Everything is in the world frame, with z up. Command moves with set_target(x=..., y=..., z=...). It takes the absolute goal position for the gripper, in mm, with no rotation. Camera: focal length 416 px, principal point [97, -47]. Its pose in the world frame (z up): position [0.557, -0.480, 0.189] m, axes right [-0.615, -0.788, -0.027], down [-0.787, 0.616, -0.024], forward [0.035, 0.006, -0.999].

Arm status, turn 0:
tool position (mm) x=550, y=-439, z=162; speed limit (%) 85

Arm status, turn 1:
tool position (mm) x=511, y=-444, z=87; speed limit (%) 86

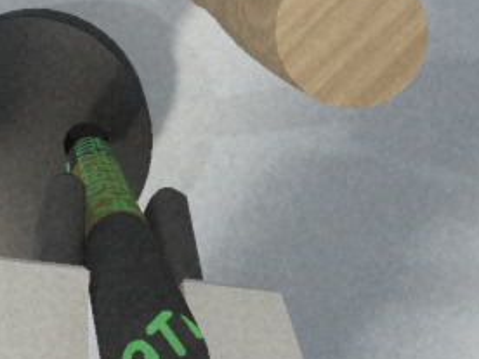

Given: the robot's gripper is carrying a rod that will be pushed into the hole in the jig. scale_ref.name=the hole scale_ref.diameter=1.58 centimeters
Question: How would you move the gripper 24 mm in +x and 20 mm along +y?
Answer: set_target(x=535, y=-424, z=87)
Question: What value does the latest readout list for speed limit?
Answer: 86%
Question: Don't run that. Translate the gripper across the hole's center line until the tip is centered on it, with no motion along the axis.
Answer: set_target(x=514, y=-444, z=87)
